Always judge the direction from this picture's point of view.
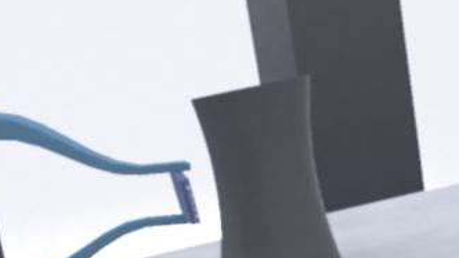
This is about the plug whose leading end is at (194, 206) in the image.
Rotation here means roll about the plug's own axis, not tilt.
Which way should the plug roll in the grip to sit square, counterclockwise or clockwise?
Clockwise
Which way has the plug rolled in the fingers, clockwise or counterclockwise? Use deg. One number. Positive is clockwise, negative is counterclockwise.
-9.7
